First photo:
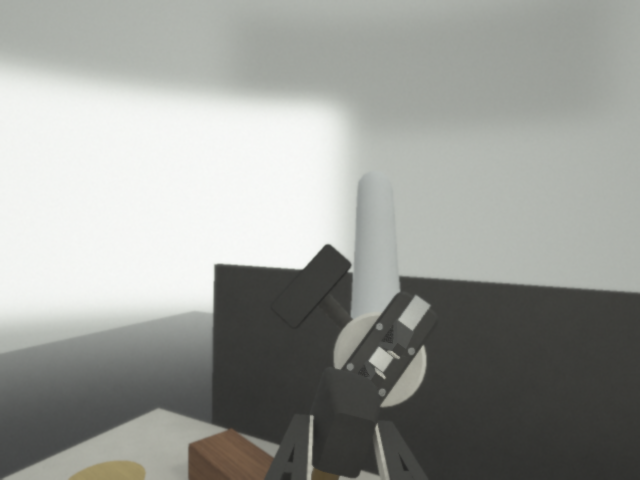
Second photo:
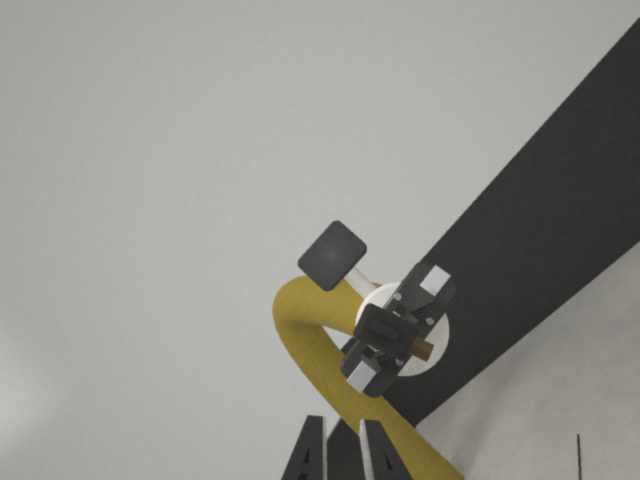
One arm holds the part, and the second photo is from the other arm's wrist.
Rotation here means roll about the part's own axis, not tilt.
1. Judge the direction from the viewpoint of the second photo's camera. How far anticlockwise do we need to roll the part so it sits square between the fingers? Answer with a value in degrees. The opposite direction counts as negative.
-12.9

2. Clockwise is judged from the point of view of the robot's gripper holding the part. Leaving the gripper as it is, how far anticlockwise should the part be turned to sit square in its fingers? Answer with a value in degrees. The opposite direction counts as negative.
12.9

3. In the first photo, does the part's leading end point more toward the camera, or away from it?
away

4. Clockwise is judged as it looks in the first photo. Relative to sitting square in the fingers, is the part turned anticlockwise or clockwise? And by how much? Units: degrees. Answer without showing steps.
12.9° clockwise

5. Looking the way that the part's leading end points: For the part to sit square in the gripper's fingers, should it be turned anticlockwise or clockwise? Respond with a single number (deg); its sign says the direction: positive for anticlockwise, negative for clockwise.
12.9
